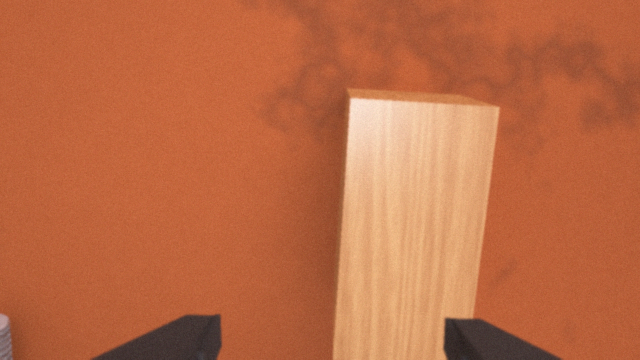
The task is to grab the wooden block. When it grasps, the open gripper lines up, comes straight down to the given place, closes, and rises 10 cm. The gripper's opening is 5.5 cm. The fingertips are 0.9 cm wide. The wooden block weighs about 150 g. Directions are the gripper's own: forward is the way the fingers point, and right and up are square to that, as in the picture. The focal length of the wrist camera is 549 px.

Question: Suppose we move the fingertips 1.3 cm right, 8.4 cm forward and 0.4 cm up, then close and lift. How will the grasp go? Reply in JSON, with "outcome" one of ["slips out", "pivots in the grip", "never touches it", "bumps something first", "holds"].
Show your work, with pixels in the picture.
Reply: Open fingertips: [296, 218] and [435, 220]
Their height above the table: 2.7 cm
Way in: a finger hits the wooden block at [452, 234].
Answer: {"outcome": "bumps something first"}
